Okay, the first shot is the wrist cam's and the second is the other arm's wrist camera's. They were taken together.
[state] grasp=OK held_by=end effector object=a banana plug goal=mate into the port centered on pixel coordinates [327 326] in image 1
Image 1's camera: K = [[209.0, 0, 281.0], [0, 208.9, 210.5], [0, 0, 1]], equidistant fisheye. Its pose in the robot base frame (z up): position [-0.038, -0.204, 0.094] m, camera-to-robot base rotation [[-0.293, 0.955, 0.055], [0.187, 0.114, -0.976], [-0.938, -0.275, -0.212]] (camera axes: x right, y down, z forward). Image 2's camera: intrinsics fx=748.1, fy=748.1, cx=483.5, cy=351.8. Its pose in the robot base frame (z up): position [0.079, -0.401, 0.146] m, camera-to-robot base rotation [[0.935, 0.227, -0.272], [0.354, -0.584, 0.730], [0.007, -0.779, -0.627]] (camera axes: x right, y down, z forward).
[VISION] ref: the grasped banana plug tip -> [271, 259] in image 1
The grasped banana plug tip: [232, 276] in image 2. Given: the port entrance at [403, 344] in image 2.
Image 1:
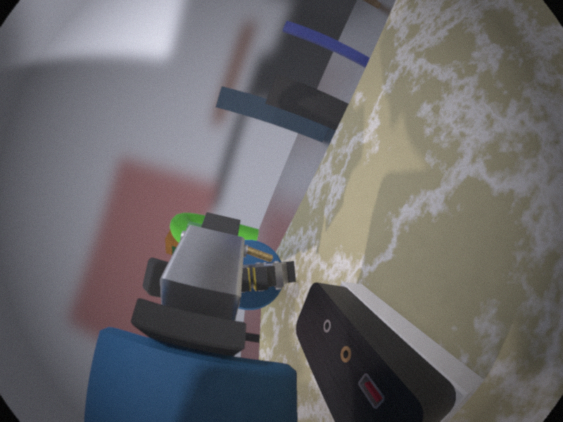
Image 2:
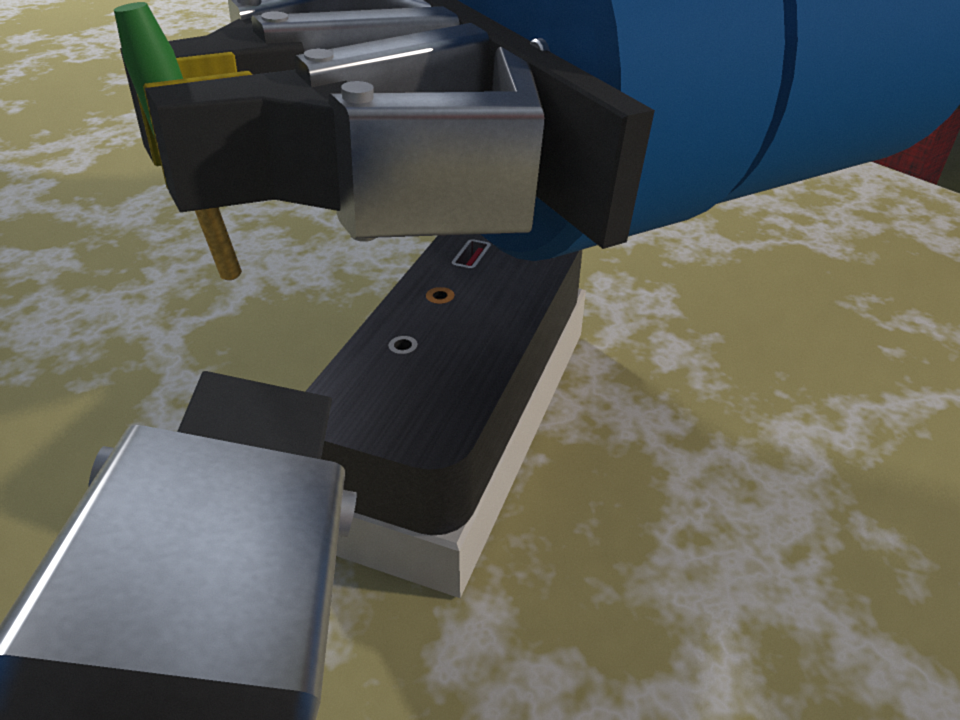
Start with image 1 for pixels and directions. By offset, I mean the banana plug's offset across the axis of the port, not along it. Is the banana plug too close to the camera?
No.

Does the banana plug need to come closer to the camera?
Yes.
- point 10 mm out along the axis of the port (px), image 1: [308, 324]
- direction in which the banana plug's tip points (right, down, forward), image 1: [0.91, 0.38, 0.17]
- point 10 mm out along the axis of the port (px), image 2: [400, 309]
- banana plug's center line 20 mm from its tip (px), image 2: [194, 177]
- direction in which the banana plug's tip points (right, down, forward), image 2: [0.10, 0.77, 0.63]
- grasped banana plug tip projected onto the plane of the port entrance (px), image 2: [261, 396]
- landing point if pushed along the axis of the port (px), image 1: [322, 269]

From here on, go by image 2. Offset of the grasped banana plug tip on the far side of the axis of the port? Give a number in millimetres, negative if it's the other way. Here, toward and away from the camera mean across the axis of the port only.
-10

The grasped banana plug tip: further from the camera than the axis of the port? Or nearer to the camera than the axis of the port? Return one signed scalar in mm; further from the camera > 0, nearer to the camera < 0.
-10

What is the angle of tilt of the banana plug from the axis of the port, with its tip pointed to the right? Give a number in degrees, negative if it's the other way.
6.2

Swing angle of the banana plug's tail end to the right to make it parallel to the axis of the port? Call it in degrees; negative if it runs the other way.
6.2
